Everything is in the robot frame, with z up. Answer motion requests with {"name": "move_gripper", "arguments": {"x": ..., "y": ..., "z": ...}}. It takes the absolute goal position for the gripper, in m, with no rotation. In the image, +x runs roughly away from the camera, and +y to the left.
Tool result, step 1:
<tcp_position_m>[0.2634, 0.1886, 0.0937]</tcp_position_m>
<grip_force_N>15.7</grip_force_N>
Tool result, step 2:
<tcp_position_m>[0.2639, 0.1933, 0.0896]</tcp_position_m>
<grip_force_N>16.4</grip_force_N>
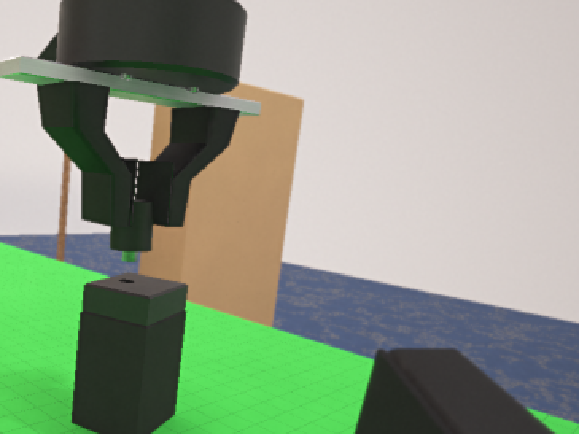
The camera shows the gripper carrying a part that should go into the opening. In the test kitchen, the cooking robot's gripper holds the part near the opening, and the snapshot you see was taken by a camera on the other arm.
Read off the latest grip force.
16.4 N
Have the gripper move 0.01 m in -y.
{"name": "move_gripper", "arguments": {"x": 0.2639, "y": 0.1833, "z": 0.0896}}
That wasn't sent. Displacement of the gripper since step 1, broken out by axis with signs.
[0.0005, 0.0047, -0.0041]
